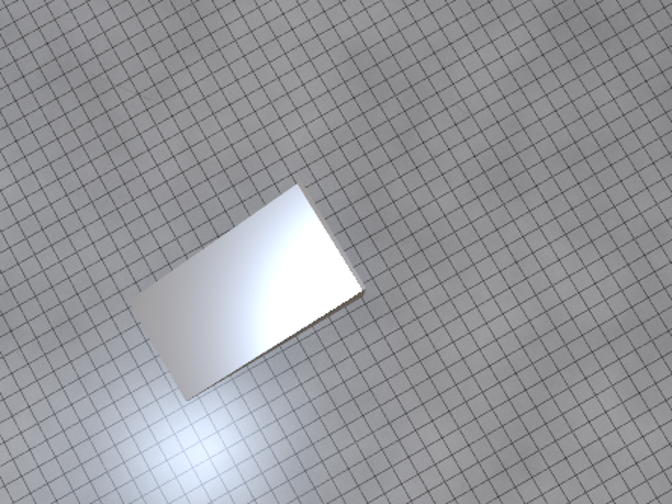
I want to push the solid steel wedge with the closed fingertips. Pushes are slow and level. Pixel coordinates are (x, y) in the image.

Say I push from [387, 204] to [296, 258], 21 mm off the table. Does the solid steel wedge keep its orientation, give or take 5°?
Yes
